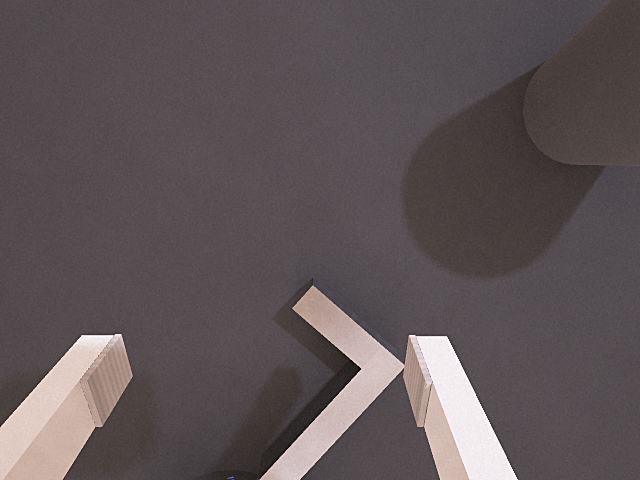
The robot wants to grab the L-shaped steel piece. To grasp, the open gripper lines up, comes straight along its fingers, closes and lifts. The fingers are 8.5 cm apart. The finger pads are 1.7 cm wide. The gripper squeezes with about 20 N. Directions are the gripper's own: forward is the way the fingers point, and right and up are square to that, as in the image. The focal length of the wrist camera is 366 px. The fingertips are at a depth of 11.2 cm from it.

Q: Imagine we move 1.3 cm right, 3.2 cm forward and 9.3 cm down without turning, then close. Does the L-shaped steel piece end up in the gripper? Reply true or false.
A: false
